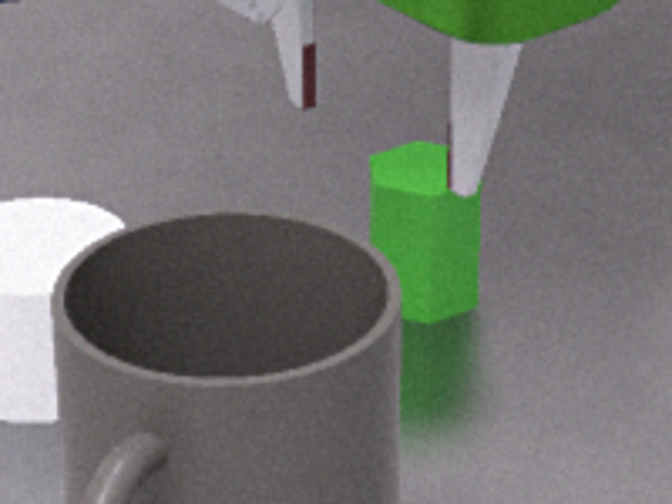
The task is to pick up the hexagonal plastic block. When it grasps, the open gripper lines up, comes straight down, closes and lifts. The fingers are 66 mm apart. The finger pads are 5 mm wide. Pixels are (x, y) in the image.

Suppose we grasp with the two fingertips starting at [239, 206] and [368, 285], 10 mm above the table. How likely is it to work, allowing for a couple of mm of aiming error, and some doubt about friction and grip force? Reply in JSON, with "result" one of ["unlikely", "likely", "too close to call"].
{"result": "unlikely"}
